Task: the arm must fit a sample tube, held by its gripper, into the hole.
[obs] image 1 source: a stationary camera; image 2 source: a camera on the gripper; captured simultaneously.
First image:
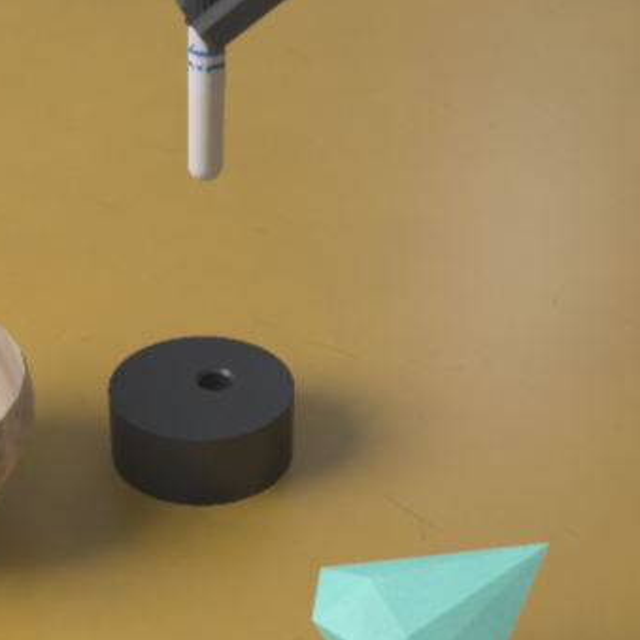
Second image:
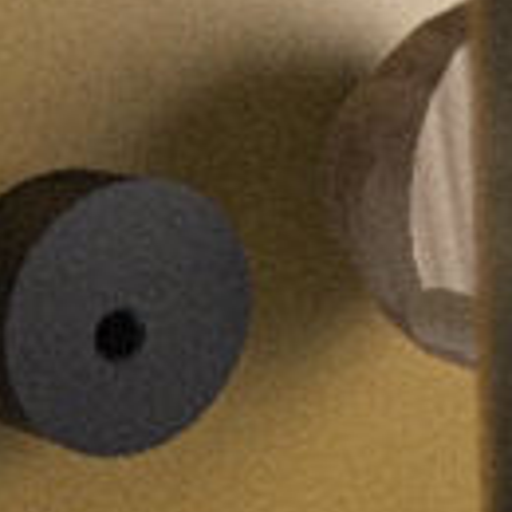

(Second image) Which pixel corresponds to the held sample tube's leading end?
[417, 309]
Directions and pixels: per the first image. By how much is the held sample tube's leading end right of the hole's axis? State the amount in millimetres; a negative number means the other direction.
-1.8
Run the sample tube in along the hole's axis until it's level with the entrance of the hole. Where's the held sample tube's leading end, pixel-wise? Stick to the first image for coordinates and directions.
[208, 412]
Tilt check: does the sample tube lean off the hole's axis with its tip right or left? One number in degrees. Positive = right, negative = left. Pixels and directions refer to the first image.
-1
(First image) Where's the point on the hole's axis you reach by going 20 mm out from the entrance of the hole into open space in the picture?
[214, 315]
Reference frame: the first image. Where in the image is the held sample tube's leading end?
[205, 179]
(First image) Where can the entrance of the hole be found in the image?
[215, 379]
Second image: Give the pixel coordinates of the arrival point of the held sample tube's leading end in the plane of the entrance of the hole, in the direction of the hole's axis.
[136, 248]
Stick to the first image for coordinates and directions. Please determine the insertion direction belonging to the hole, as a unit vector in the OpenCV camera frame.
[0.04, 0.81, 0.59]
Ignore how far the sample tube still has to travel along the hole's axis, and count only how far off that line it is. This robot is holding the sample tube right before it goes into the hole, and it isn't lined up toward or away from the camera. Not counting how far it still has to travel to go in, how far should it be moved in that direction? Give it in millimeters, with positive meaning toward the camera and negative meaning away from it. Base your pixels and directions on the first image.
-15.5 mm
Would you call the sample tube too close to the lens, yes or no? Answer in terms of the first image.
Yes
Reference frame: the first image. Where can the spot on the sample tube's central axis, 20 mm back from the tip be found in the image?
[206, 98]
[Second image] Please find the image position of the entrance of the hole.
[120, 336]
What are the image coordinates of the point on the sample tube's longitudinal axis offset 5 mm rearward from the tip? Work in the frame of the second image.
[442, 316]
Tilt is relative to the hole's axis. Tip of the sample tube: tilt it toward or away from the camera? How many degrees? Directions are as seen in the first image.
Away, 2°
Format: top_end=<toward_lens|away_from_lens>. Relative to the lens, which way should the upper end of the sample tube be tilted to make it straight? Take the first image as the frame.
top_end=toward_lens
